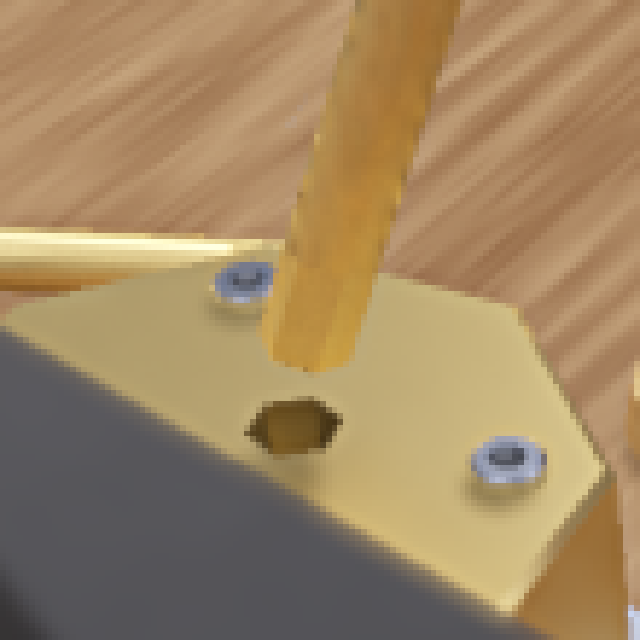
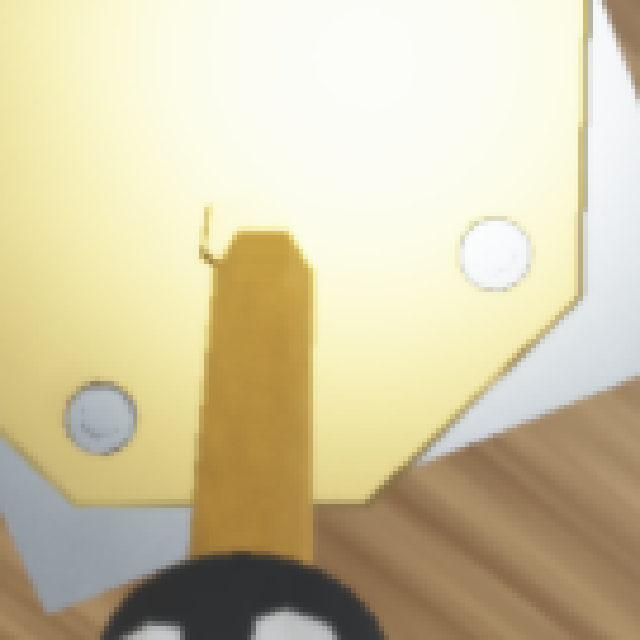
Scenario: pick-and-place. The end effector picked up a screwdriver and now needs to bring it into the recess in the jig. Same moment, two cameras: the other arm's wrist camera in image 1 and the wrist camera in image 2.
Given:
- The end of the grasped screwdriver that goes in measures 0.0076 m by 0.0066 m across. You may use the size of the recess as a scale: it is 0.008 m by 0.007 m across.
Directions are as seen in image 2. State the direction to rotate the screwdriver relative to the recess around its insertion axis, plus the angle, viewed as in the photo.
counterclockwise, 23°
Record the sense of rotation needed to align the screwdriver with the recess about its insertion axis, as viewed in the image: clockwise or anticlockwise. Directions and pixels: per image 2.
anticlockwise
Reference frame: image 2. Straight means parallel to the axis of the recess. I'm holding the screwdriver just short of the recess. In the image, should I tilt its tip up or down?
Down
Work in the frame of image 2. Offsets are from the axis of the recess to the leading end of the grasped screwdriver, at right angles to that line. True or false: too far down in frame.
True
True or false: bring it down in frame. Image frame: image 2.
False
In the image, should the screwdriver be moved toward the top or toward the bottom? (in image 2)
Top
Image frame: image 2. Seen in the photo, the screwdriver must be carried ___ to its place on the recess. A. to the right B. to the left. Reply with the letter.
B
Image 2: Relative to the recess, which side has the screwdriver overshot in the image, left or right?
Right
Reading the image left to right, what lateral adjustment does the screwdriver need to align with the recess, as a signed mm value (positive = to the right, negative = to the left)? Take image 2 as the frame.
-1.5 mm
